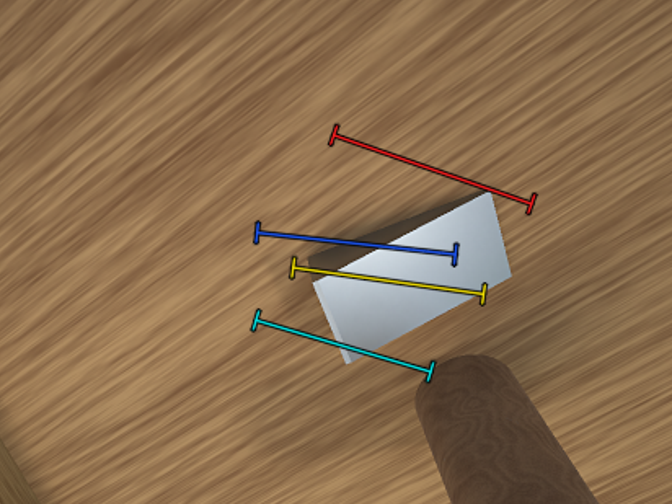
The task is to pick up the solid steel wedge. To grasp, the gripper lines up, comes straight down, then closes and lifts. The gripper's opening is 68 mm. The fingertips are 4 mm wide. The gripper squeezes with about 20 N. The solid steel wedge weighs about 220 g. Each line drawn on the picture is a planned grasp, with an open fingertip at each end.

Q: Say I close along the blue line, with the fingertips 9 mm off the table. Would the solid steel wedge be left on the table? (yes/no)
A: yes
